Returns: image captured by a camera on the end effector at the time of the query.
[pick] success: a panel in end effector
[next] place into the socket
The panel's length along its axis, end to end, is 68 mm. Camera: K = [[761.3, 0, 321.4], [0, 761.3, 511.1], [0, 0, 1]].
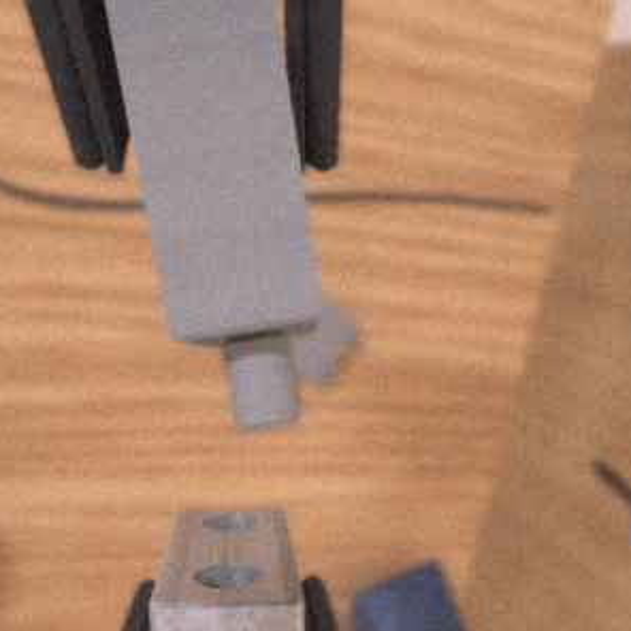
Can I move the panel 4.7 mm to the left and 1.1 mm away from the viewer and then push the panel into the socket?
Not yet. Swing the panel's tail end 9 degrees to the right and 5 degrees toward the viewer, pivoting on its leading end. Roll it 4 degrees anticlockwise, as seen from its tail end. Then make that move, and push it straight in.
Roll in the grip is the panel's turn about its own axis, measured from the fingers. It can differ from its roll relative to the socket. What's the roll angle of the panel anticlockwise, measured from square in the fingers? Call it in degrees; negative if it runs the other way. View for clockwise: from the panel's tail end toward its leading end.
1
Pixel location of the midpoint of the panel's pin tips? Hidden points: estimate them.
(273, 418)
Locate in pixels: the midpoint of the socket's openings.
(229, 546)
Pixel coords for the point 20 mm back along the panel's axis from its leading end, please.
(238, 211)
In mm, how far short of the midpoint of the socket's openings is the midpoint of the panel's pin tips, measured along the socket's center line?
13.8 mm
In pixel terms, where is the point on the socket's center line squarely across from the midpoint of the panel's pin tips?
(227, 417)
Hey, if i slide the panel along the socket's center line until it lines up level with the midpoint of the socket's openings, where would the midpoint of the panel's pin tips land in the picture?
(274, 548)
